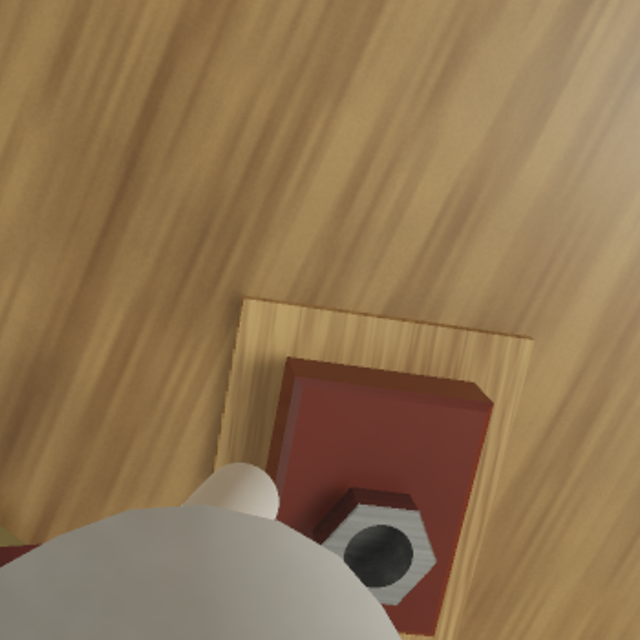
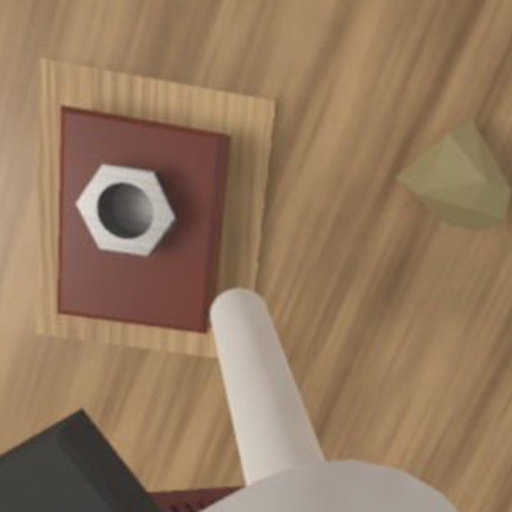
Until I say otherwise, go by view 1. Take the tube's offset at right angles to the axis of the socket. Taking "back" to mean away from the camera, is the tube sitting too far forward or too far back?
too far forward
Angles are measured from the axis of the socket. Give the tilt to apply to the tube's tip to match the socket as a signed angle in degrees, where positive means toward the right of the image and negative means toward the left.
-7.9°
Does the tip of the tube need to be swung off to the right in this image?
No.
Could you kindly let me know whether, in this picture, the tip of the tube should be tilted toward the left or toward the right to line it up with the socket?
The tip should be tilted toward the left.
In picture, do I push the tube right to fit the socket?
Yes
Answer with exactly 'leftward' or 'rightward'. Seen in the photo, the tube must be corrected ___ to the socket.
rightward
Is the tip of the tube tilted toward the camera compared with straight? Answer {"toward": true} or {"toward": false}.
{"toward": false}
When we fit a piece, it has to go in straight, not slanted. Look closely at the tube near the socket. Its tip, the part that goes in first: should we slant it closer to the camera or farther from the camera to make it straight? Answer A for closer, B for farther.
A
